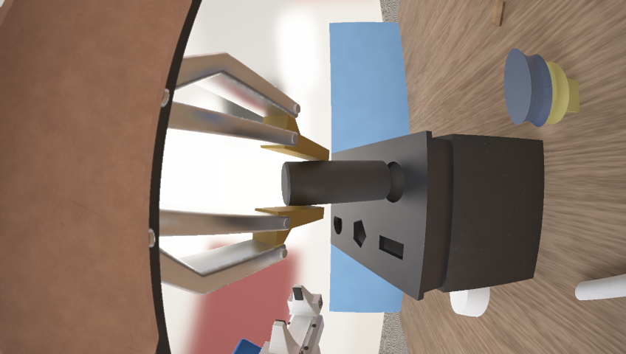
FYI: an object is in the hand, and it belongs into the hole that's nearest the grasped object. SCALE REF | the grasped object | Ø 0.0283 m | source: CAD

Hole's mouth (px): (392, 182)
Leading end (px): (381, 180)
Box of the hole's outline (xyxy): [381, 161, 405, 202]
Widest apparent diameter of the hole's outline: 41 px
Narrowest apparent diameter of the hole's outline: 23 px
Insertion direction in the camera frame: [0.96, 0.00, 0.29]
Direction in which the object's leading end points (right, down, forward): [0.96, -0.03, 0.28]
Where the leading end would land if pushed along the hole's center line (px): (391, 179)
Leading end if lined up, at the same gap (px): (382, 182)

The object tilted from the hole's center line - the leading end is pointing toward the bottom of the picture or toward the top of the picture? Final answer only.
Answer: Up

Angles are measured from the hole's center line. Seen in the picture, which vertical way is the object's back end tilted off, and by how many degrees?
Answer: Down, 2°

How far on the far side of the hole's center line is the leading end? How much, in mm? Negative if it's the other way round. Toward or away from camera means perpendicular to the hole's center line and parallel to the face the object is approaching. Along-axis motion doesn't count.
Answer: +2
